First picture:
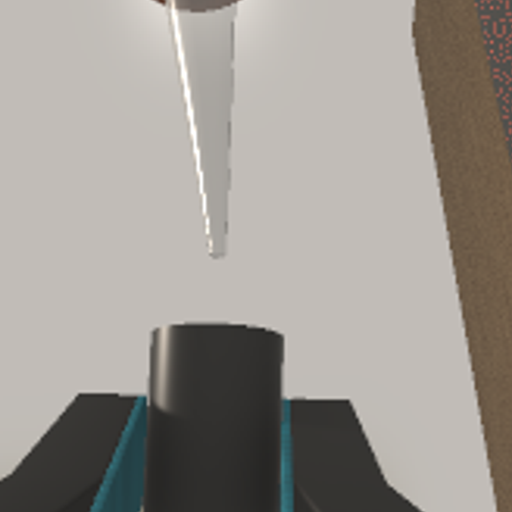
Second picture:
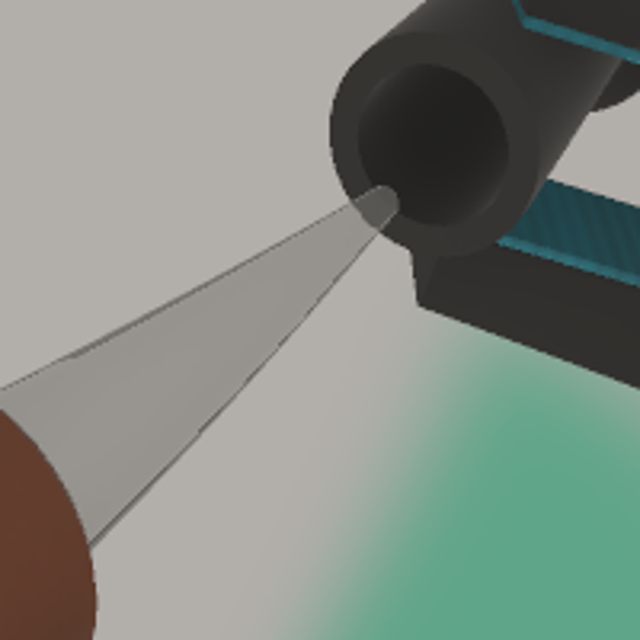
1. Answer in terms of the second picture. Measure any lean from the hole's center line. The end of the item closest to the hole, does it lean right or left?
It leans right.
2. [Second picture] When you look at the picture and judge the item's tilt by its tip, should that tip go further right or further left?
The tip should go further left.
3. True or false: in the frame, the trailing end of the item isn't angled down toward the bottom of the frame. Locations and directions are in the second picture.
False
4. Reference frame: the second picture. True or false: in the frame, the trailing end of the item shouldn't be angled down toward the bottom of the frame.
True
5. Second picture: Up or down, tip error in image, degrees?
Up 6°
